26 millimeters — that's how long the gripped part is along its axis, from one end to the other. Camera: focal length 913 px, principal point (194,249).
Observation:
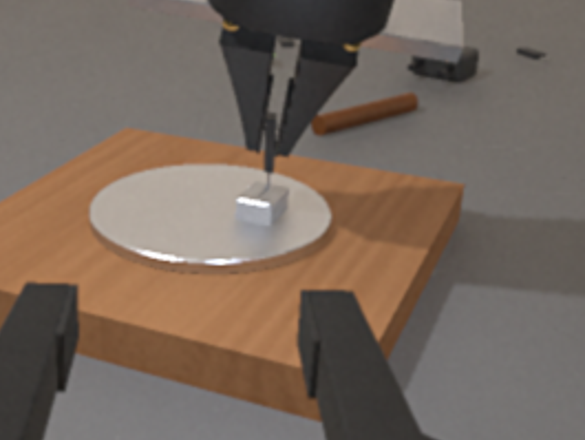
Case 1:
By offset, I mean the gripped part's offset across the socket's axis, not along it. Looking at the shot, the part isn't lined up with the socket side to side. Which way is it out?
Right
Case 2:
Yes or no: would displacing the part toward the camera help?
Yes
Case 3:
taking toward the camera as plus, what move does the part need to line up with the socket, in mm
+5 mm
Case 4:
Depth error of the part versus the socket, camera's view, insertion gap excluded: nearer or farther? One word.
farther
